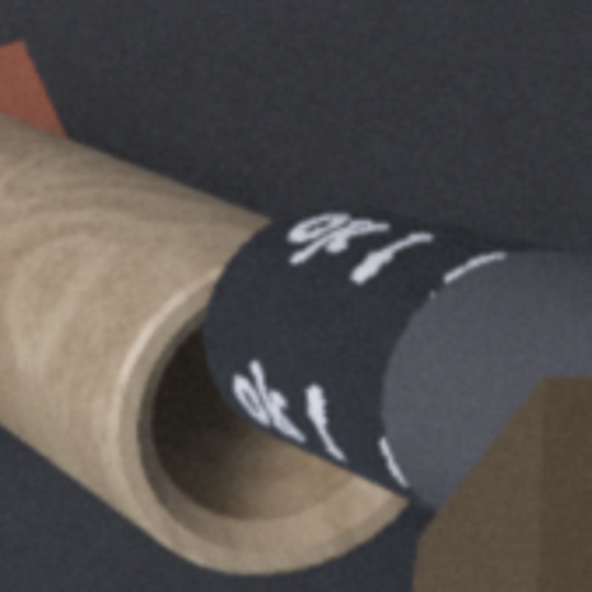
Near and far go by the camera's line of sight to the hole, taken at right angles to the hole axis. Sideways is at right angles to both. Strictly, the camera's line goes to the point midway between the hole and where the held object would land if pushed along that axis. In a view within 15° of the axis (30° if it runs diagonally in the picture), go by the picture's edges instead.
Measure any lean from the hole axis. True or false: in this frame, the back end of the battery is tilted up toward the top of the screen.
True
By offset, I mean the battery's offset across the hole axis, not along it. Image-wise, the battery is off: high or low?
High
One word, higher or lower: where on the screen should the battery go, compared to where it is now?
lower
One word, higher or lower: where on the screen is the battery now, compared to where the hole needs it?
higher
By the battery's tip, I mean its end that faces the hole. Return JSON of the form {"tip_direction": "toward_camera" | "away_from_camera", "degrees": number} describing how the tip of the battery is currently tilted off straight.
{"tip_direction": "away_from_camera", "degrees": 6}
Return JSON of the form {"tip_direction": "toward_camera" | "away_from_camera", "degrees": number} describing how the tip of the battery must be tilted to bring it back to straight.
{"tip_direction": "toward_camera", "degrees": 6}
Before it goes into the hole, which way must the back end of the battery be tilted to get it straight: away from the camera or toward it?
The back end must be tilted 6° away from the camera.
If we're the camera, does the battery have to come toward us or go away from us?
away from us
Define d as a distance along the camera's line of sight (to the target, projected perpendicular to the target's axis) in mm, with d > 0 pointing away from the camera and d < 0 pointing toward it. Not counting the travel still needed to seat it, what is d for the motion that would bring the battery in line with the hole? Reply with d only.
4
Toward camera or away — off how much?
4 mm toward the camera.
